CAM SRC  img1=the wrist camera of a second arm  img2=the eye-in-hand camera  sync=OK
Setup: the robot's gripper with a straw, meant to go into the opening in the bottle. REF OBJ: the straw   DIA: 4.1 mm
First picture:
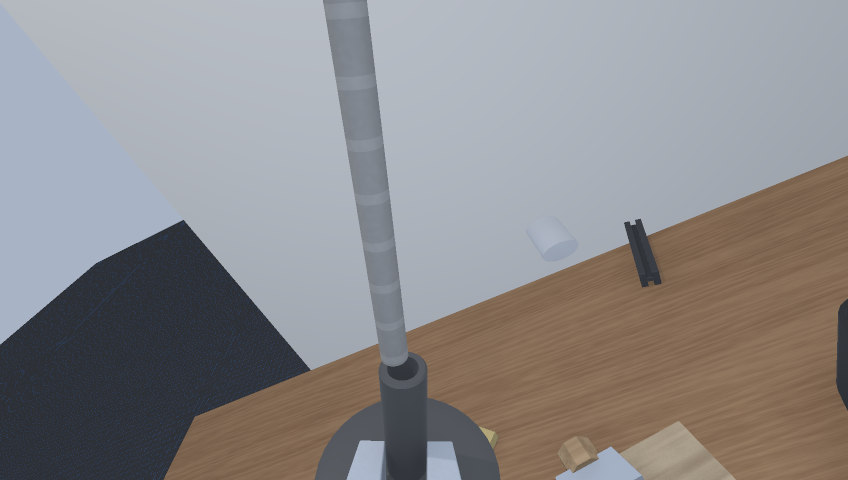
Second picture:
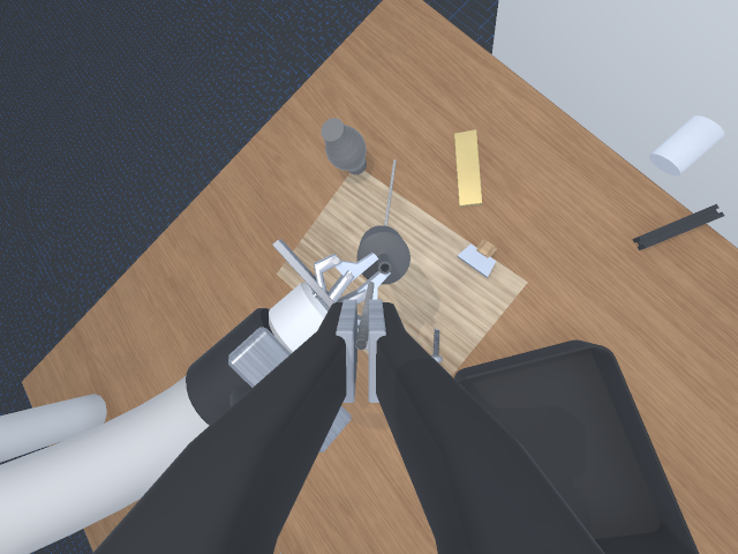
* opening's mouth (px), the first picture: (402, 367)
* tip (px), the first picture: (394, 355)
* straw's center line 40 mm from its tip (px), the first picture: (354, 71)
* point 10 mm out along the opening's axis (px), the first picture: (401, 328)
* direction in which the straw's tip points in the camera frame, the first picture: [0.07, 0.86, 0.50]
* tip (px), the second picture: (371, 284)
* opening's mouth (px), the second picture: (385, 267)
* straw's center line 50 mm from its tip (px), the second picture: (367, 305)
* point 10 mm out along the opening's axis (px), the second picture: (385, 271)
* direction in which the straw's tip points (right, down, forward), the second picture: [0.04, -0.19, 0.98]
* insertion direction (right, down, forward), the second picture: [0.01, -0.24, 0.97]
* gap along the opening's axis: 16 mm
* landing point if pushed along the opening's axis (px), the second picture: (371, 278)
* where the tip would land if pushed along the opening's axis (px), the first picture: (398, 424)

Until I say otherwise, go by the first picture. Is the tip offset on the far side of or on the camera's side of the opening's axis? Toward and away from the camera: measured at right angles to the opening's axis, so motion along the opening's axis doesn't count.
camera's side

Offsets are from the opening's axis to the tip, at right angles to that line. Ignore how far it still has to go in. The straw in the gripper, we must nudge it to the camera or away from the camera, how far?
Away from the camera, 12 mm.

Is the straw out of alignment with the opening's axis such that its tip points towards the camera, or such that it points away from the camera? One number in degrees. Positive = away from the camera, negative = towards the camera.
-0.9
